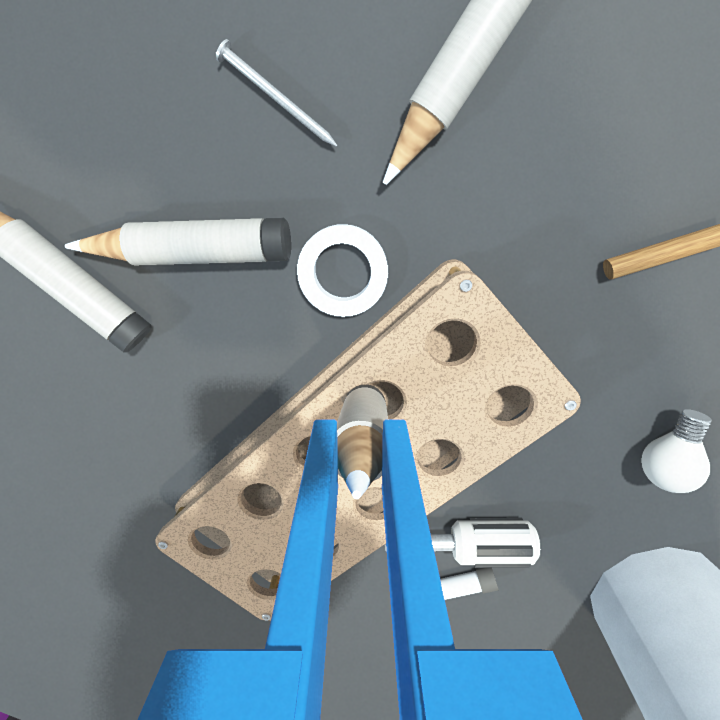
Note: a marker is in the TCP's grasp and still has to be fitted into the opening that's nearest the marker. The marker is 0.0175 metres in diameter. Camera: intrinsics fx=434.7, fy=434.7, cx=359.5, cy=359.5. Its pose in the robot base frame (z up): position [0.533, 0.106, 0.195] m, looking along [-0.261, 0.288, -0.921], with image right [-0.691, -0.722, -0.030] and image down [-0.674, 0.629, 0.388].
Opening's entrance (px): x=380, y=403
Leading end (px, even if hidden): x=365, y=404
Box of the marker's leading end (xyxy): [347, 386, 383, 422]
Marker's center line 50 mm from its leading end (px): x=362, y=435
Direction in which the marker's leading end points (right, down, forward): [0.03, -0.09, 1.00]
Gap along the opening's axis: 2 mm
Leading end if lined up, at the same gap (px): x=380, y=406
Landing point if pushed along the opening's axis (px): x=365, y=401
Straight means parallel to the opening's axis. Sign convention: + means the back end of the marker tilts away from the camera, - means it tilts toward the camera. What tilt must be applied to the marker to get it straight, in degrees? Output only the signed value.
+17.4
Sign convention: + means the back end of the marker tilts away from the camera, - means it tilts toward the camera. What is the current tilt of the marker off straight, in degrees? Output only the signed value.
-17.4
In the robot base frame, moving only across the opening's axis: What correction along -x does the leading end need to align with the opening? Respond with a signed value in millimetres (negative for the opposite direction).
+5
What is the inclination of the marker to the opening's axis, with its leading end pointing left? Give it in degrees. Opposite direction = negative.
+0.1
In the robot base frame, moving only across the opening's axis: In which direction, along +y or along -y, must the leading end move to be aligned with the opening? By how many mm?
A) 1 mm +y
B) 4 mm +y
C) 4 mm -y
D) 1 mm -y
C
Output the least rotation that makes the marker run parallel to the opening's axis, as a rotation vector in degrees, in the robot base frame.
[-12, -13, 0]
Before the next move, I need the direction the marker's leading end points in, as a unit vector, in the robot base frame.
[-0.22, 0.21, -0.95]
